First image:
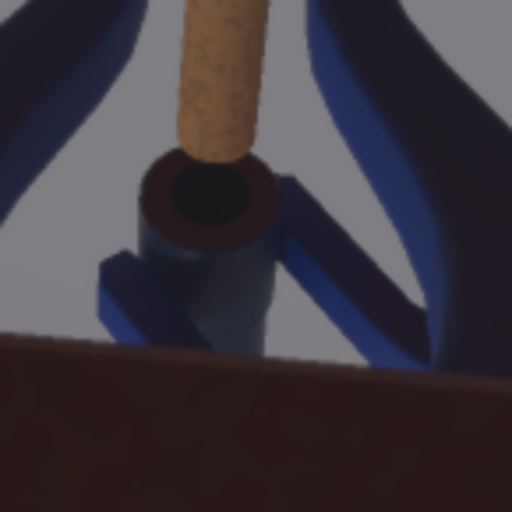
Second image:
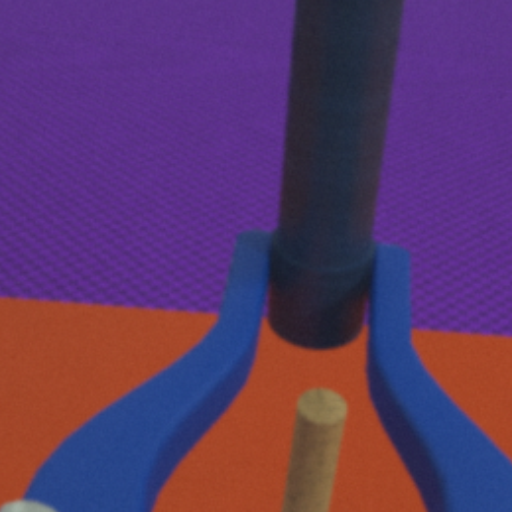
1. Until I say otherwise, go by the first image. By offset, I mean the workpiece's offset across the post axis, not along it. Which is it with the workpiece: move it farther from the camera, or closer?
Move it closer to the camera, 3.7 mm.
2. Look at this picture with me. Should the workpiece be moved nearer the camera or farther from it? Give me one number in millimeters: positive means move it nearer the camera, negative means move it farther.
+3.7 mm
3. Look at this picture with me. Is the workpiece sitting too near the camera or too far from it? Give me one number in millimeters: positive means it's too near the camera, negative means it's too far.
-3.7 mm
